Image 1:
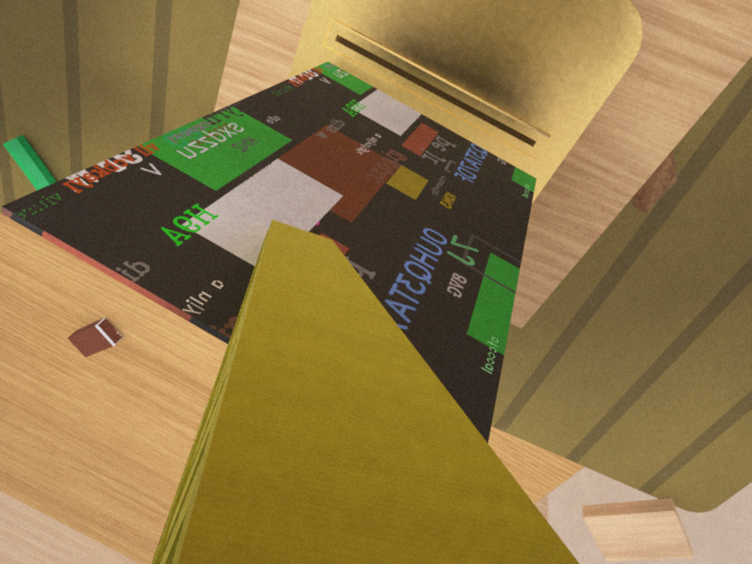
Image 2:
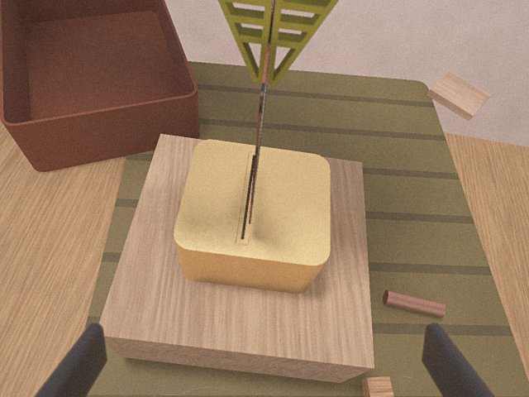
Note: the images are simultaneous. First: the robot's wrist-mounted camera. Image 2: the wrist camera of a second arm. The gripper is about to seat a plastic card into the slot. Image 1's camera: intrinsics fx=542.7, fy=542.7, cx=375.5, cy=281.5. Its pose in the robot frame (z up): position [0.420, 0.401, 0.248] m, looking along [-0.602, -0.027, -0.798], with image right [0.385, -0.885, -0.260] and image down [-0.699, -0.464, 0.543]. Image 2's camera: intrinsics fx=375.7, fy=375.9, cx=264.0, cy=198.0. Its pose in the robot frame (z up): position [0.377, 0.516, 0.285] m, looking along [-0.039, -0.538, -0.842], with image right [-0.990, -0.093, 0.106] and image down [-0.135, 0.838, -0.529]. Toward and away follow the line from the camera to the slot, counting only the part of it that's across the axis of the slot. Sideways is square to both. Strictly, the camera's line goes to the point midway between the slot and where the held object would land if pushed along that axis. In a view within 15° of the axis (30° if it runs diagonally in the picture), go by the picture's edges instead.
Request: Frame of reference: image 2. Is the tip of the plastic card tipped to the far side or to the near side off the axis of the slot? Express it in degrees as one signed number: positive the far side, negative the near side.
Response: 3
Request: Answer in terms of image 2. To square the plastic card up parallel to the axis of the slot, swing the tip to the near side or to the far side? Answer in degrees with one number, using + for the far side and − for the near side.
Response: -3
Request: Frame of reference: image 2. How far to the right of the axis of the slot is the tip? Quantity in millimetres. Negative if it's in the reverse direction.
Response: 2.4
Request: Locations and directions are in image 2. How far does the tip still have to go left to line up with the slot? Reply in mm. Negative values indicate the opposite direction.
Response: 2.4
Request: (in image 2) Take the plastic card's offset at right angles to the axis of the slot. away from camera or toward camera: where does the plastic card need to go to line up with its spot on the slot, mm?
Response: toward camera, 2.5 mm
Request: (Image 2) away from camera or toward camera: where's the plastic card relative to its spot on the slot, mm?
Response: away from camera, 2.5 mm
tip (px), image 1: [431, 121]
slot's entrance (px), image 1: [436, 91]
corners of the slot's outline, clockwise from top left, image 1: [340, 35], [533, 140], [530, 145], [337, 42]
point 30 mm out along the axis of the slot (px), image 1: [409, 130]
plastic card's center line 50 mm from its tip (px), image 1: [358, 205]
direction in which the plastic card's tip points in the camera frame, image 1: [0.30, -0.50, 0.81]
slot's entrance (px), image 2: [248, 194]
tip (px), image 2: [255, 177]
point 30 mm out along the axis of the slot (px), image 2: [253, 159]
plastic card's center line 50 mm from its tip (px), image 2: [262, 110]
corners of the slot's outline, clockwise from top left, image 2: [252, 155], [255, 156], [244, 238], [241, 237]
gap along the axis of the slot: 12.9 mm
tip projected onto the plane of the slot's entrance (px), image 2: [253, 190]
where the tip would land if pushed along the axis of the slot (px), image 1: [440, 105]
